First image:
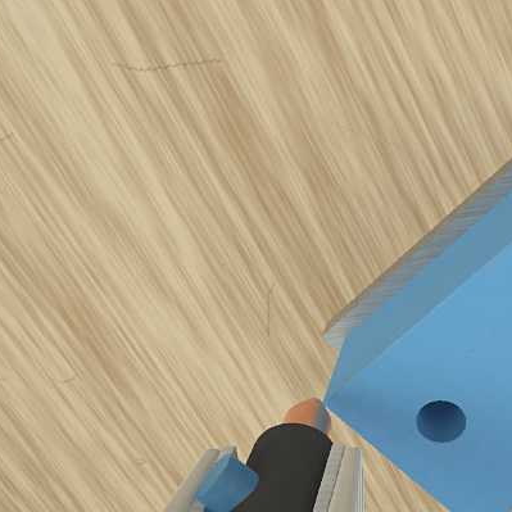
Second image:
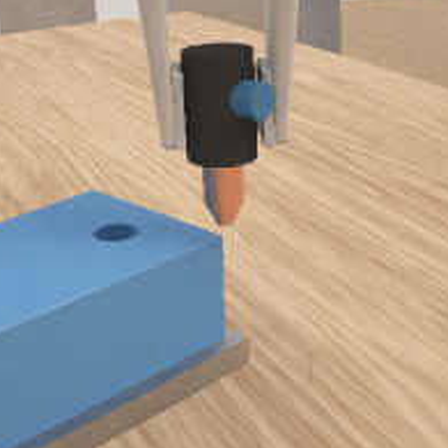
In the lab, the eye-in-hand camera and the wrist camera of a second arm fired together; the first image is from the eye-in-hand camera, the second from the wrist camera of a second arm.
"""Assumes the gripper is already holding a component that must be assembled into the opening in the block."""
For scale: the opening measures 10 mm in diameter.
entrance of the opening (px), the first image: (441, 422)
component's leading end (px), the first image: (314, 405)
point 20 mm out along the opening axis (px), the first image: (436, 497)
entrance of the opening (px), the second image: (116, 231)
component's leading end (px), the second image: (225, 223)
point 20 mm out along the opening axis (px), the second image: (109, 146)
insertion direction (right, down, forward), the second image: [0.08, 0.91, 0.40]
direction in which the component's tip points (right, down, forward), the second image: [0.09, 0.91, 0.40]
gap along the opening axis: 0.0037 m
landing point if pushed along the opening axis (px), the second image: (225, 239)
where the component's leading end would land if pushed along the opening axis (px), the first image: (318, 393)
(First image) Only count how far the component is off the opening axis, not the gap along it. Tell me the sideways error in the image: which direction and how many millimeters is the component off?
Left, 24.9 mm
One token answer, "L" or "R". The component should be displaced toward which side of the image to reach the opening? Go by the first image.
R
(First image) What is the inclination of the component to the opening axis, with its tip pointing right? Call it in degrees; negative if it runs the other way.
-0.7
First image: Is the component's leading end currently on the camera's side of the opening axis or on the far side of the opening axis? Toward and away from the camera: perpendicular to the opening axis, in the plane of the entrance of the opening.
camera's side
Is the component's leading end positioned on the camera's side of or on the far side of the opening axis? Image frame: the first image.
camera's side
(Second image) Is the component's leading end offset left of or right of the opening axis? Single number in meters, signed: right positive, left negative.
0.0238
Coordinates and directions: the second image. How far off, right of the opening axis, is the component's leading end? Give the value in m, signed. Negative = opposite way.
0.0238
